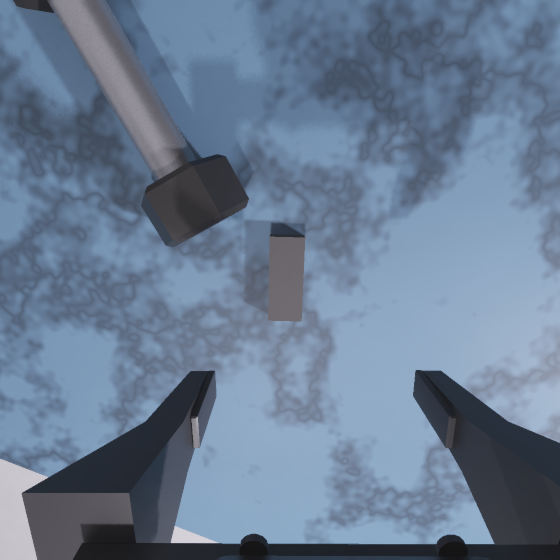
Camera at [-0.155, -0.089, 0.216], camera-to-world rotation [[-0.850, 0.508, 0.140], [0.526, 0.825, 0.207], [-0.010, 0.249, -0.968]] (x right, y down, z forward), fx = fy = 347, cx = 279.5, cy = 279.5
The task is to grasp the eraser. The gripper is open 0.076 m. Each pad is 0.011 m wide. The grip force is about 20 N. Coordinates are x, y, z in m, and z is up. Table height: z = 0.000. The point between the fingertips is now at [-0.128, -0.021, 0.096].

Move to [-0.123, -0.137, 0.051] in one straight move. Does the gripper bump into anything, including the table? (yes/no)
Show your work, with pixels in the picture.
Path of the gripper's tip: [314, 382] to [164, 136]
Height above the table: 0.096 m to 0.051 m
Nothing is in the way.
Answer: no

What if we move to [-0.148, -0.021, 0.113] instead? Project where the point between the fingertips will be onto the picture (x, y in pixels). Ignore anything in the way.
[371, 383]

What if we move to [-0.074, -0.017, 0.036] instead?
[228, 376]
